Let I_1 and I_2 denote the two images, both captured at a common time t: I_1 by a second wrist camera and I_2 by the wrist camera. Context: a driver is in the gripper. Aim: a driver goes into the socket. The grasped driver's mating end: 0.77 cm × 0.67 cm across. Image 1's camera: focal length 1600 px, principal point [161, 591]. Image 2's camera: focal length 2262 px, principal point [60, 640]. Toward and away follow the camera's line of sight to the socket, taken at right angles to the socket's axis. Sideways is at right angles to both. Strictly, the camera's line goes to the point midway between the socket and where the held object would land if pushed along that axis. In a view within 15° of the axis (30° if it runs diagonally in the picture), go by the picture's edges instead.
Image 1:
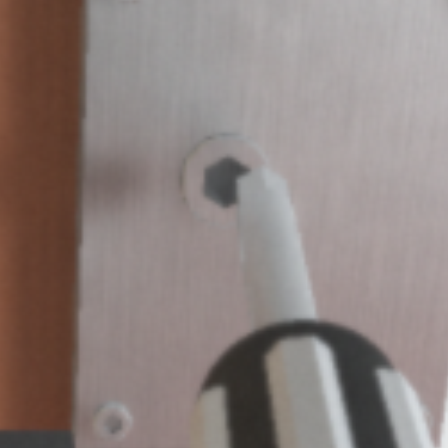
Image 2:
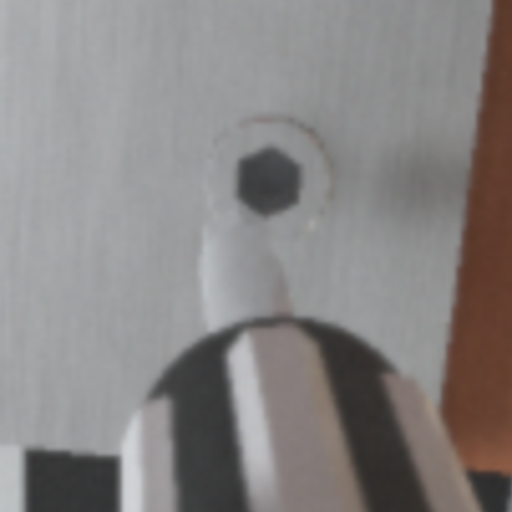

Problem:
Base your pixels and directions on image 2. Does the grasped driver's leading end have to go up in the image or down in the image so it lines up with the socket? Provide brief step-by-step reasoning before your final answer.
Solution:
Leading end at [235, 242], socket at [268, 182]
Gap along the axis ≈ 14.5 mm
Pushed straight in, it lands at [245, 206]
Its miss has a component of 24.6 px down in the image
Scale that way ≈ 9.33 px/mm
Offset = 24.6 / 9.33 = 2.6 mm
Answer: Up
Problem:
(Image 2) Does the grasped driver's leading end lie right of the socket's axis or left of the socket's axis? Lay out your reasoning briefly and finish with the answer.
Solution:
Leading end at [235, 242], socket at [268, 182]
Gap along the axis ≈ 14.5 mm
Pushed straight in, it lands at [245, 206]
Its miss has a component of 22.3 px left
Scale that way ≈ 9.36 px/mm
Offset = 22.3 / 9.36 = 2.4 mm
Answer: Left
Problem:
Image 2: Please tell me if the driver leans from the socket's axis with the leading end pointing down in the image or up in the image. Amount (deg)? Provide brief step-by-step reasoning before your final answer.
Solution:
Leading end at [235, 242]
50 mm back along its center line: [262, 382]
If it were straight, that would be at [191, 406]
The difference has a component of 26.2 px up in the image
At about 11.79 px/mm, that's 26.2 / 11.79 = 2.2 mm
Its back end leans asin(2.2 / 50) = 3° that way, so its leading end points down in the image
Answer: Down, 3°
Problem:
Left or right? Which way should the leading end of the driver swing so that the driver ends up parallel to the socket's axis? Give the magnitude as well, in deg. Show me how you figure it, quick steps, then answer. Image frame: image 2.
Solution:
Leading end at [235, 242]
50 mm back along its center line: [262, 382]
If it were straight, that would be at [191, 406]
The difference has a component of 70.4 px right
At about 12.28 px/mm, that's 70.4 / 12.28 = 5.7 mm
Its back end leans asin(5.7 / 50) = 7° that way, so its leading end points left
Answer: Right, 7°
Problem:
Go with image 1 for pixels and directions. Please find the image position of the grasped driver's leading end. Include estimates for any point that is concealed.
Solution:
[260, 191]
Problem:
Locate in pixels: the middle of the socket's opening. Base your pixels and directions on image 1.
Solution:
[226, 182]
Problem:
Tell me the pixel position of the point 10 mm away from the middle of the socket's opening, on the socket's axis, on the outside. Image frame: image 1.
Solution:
[237, 202]
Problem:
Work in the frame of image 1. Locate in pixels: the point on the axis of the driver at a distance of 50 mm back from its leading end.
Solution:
[286, 338]
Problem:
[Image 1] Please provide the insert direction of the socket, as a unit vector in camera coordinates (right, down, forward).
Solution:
[-0.12, -0.50, 0.86]
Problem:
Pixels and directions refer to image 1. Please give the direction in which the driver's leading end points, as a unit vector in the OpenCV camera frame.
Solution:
[-0.01, -0.54, 0.84]
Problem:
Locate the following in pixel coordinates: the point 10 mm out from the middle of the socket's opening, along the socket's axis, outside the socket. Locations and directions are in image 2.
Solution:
[262, 206]
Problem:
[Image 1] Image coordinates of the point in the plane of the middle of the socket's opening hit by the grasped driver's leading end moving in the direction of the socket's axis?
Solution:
[243, 164]
